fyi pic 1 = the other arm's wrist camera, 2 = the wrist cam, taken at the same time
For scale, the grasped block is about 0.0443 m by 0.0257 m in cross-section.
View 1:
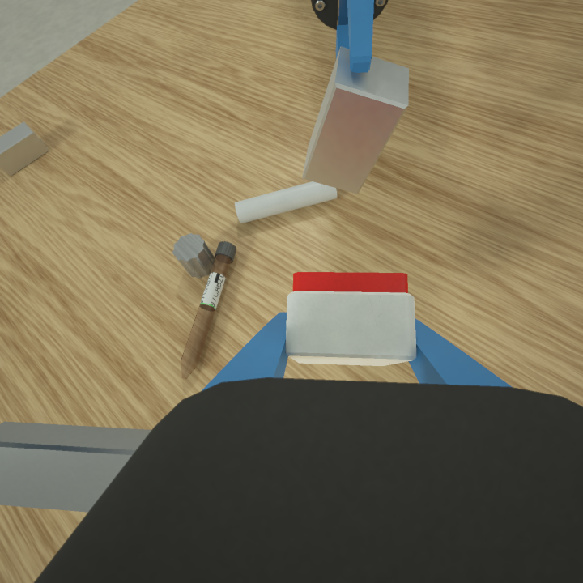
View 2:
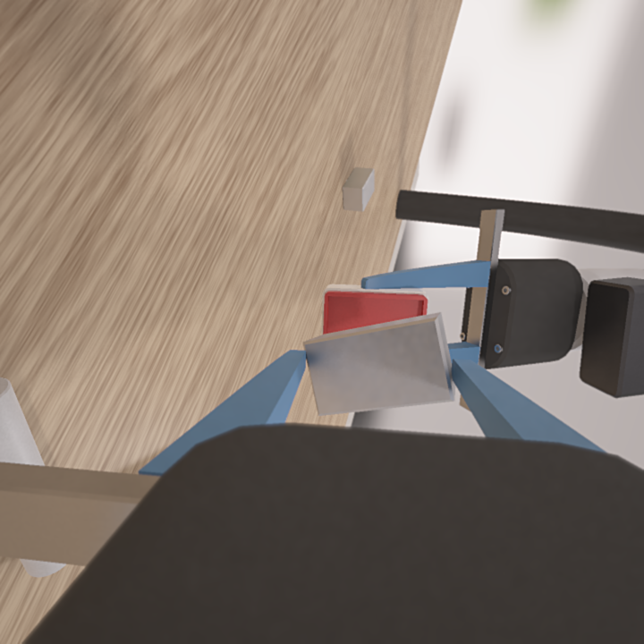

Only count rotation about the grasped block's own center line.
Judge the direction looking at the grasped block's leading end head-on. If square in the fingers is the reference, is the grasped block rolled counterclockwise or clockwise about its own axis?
clockwise
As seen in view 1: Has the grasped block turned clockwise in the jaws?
yes
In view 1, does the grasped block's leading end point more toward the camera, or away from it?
toward
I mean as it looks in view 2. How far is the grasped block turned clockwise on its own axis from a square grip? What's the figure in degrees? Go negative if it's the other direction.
-15
